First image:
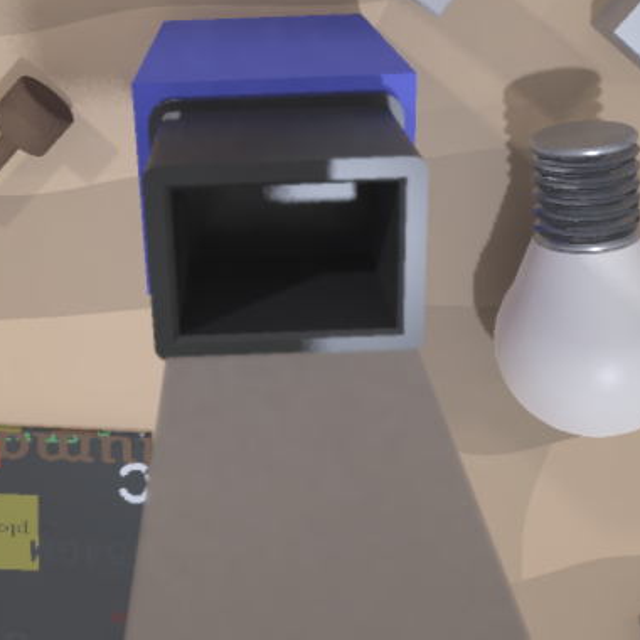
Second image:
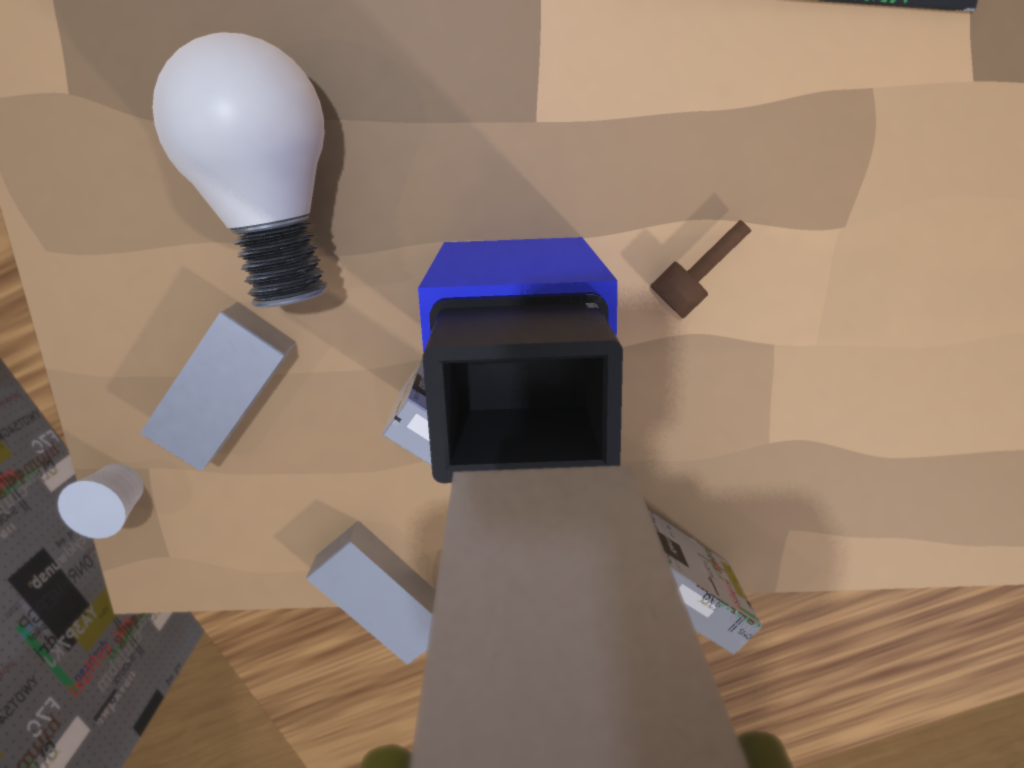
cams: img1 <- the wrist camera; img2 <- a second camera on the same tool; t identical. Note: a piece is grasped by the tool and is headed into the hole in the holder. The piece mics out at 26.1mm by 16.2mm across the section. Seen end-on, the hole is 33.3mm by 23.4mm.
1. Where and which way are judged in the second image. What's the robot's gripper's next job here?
It's lined up and straight, so guide it straight in.
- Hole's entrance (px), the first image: x=287, y=262
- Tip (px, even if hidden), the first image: x=292, y=418
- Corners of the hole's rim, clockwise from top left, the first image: x=169, y=191, x=401, y=182, x=398, y=330, x=179, y=338
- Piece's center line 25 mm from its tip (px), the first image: x=310, y=578
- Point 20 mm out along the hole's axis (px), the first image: x=295, y=321
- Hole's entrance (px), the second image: x=524, y=414
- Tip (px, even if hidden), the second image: x=542, y=514
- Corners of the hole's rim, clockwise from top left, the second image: x=441, y=364, x=603, y=358, x=602, y=461, x=449, y=467
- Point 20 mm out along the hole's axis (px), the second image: x=527, y=456
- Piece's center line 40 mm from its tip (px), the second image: x=566, y=731
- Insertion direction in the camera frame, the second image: [-0.01, -0.34, 0.94]
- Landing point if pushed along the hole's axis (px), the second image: x=531, y=410
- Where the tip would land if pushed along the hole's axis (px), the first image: x=277, y=268
